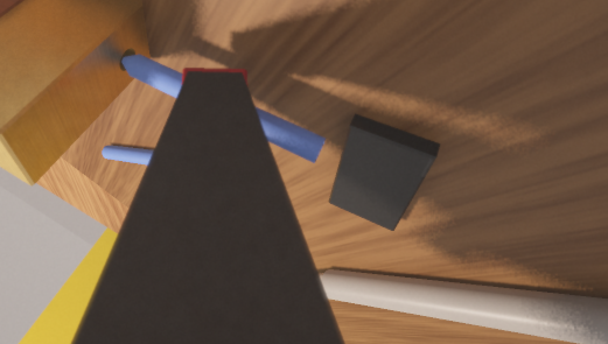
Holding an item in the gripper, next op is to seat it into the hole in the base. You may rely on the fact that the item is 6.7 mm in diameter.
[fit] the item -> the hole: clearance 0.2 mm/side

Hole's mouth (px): [127, 59]
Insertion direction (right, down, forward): [-0.87, -0.40, 0.29]
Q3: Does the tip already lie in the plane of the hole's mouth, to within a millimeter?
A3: Yes
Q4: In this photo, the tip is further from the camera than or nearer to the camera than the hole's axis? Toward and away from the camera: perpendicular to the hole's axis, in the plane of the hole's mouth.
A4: Nearer
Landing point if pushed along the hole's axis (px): [123, 59]
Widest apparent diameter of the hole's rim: 25 px
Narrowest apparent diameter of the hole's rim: 13 px
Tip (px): [124, 60]
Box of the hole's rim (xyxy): [119, 48, 135, 70]
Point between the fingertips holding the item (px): [214, 93]
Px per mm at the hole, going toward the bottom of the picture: 3.5
